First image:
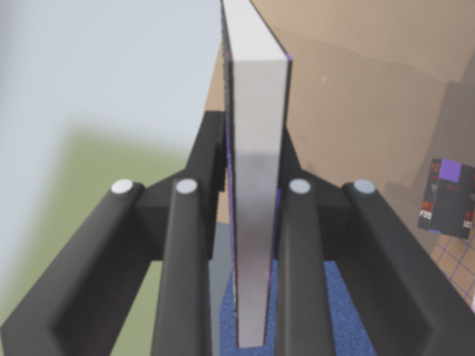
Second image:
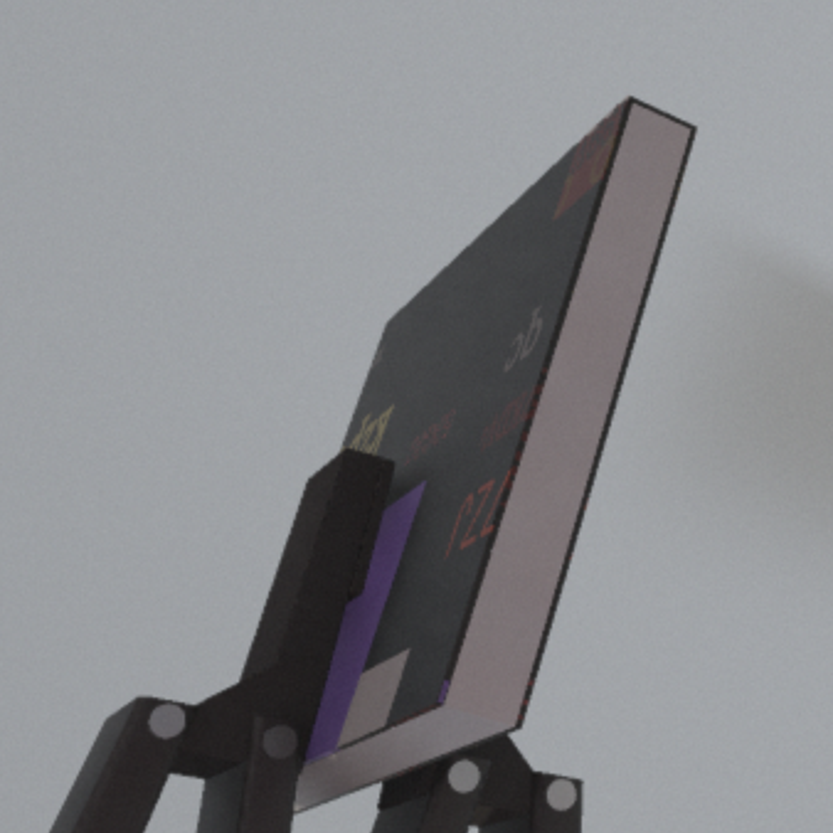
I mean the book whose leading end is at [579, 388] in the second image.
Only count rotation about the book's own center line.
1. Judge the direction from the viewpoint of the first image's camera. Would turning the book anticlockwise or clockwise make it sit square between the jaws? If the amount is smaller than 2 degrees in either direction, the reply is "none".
Clockwise
